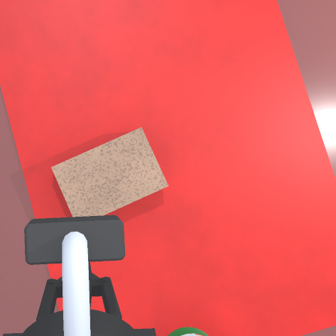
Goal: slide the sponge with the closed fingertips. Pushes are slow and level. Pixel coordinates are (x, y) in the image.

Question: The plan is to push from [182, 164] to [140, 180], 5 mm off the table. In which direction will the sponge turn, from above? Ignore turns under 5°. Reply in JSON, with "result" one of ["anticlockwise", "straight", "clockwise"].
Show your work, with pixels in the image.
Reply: In the image, it goes mostly left.
The center of mass is at [108, 176].
The push's line passes below the center of mass.
Pushing left, below the center of mass, turns it clockwise.
Answer: {"result": "clockwise"}
